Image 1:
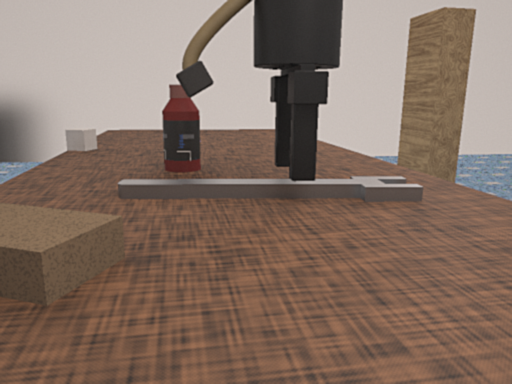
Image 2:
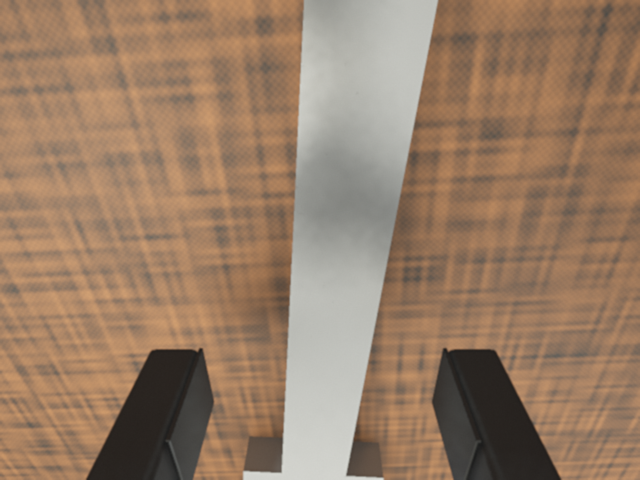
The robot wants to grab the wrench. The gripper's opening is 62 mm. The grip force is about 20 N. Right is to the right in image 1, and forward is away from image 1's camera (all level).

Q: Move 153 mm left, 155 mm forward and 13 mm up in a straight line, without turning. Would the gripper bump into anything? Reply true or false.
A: true
